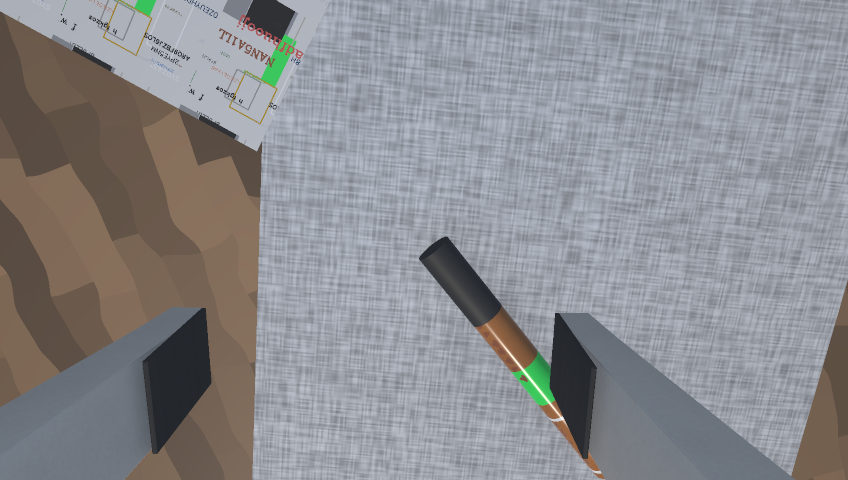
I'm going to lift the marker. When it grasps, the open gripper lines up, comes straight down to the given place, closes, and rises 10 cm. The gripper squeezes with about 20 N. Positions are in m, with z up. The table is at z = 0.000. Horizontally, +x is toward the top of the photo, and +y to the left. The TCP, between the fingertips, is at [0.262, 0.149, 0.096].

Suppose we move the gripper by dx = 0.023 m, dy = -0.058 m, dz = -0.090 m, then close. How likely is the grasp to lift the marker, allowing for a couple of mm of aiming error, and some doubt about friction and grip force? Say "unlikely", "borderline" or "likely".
unlikely
